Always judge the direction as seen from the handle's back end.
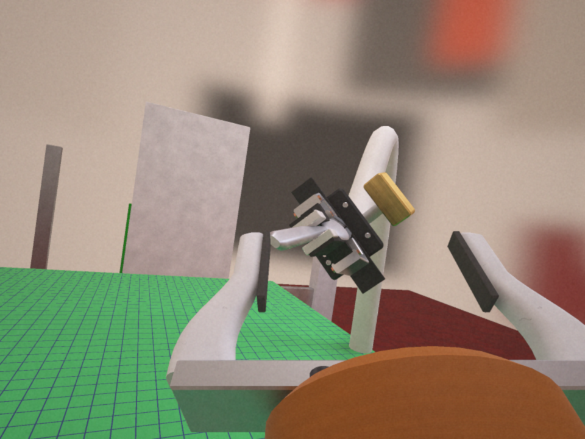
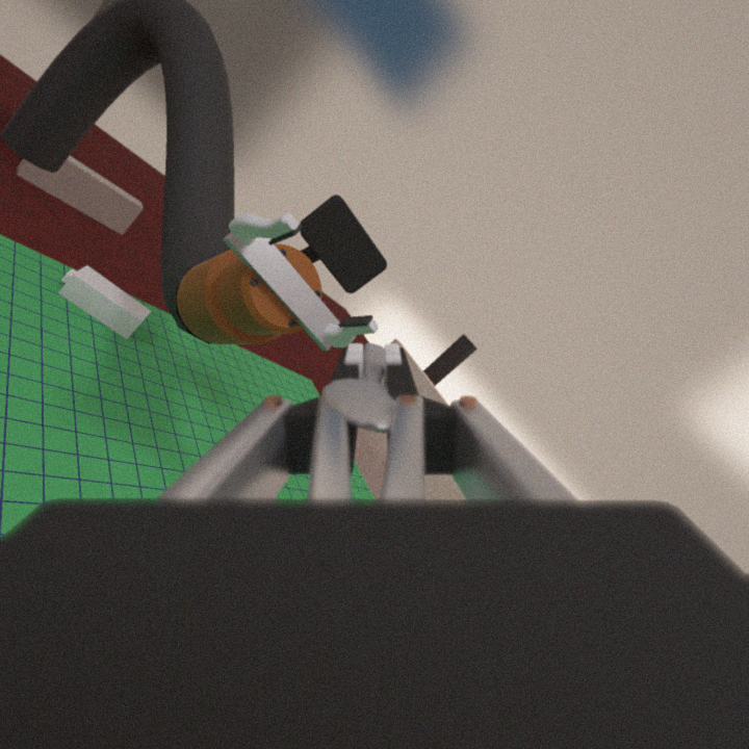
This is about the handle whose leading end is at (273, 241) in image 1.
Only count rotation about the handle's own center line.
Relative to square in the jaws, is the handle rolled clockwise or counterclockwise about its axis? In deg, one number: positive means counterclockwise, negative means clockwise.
-16
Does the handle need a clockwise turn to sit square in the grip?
No
